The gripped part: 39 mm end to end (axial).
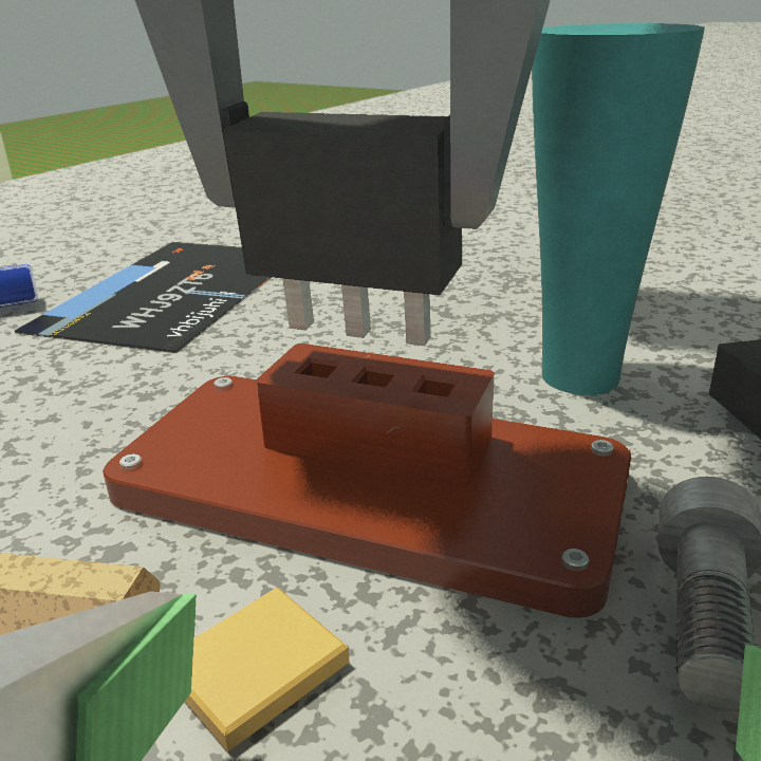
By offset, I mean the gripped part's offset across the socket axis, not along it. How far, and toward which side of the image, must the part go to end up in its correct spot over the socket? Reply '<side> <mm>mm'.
right 2.8mm
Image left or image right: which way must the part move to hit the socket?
Image right
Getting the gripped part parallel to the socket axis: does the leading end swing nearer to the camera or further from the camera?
Nearer
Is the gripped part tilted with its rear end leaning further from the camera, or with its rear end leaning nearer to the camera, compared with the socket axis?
Nearer
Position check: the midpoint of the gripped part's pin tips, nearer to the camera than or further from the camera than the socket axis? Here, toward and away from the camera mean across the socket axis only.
Further
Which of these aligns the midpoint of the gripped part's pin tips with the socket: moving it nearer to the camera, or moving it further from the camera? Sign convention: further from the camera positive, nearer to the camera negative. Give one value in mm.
-3.5
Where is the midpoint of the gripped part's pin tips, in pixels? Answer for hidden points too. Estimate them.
(358,332)
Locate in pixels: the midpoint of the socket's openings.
(375,376)
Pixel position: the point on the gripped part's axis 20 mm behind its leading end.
(350,232)
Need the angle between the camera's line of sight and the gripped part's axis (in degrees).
62.4
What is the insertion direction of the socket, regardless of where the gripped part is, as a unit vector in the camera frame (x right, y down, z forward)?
[0.03, 0.88, 0.47]
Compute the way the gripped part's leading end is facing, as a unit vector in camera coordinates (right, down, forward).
[0.06, 0.85, 0.52]
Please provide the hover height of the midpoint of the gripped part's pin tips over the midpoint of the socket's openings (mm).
7.6
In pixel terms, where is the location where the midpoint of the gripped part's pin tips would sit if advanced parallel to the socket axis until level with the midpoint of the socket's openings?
(360,368)
